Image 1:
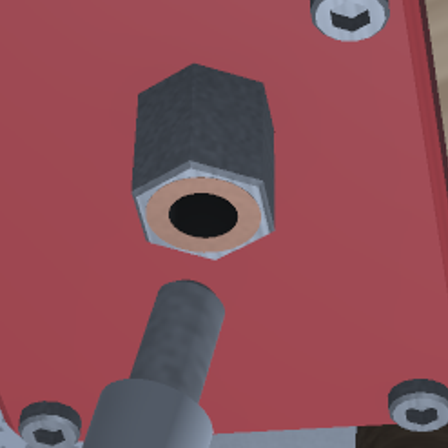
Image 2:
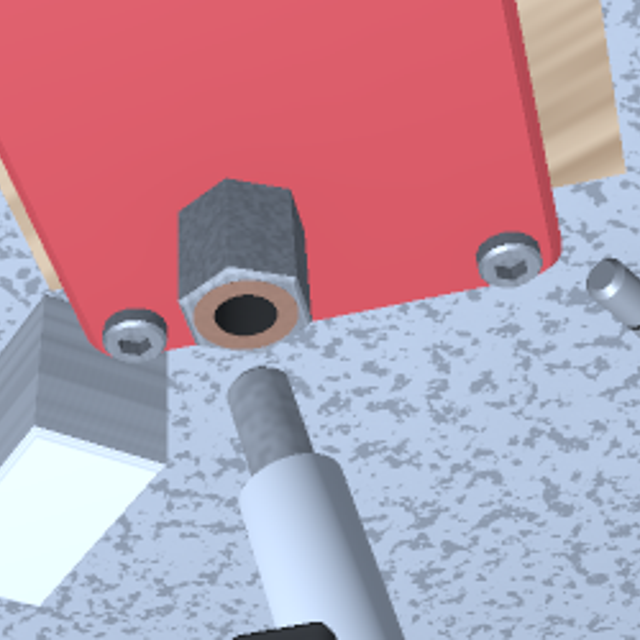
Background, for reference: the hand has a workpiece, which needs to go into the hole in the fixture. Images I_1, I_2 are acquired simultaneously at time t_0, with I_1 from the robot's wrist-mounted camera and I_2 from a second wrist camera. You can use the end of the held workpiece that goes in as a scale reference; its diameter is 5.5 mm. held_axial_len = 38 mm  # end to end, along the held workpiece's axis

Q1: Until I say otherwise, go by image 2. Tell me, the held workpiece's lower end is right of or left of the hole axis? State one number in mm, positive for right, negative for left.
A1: 0.5
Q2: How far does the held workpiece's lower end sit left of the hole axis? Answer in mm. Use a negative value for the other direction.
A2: -0.5
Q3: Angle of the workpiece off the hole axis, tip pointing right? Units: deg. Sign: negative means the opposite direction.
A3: -13
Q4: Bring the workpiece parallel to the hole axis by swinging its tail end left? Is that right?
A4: yes
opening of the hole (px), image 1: [203, 215]
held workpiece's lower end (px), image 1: [193, 295]
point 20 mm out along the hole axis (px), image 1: [196, 435]
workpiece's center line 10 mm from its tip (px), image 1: [159, 404]
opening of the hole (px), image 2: [245, 315]
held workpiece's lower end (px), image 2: [255, 381]
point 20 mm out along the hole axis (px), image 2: [254, 515]
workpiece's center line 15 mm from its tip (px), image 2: [305, 531]
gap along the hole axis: 7.6 mm
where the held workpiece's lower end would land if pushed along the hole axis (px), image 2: [251, 311]
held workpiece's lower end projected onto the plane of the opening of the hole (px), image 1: [196, 218]
